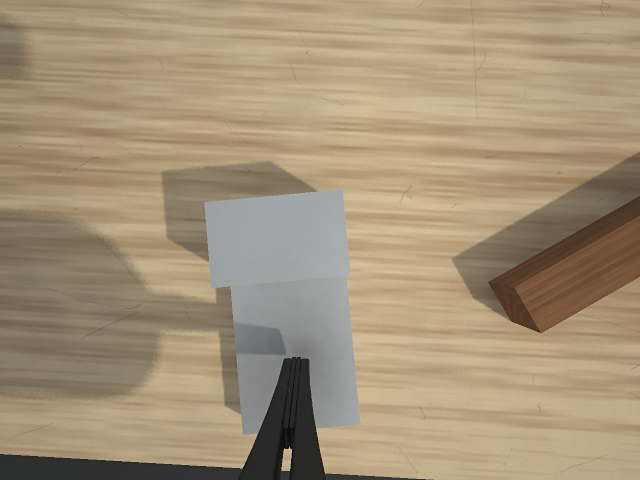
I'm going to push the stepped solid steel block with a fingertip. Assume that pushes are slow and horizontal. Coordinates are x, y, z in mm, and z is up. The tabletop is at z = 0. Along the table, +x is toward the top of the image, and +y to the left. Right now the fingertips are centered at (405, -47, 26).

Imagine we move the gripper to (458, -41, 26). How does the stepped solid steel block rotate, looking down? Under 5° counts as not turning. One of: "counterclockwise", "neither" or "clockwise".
neither
